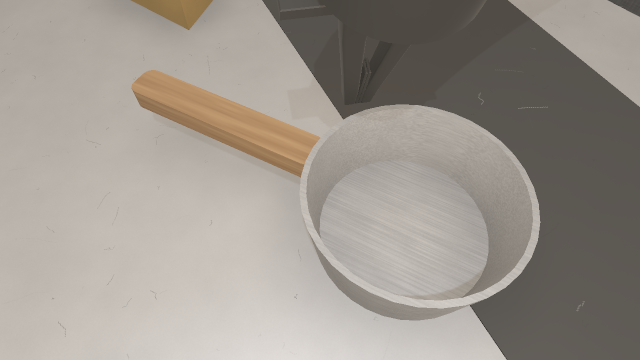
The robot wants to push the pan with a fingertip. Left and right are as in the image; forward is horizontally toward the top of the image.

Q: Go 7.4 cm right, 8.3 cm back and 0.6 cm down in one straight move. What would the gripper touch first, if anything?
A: The pan
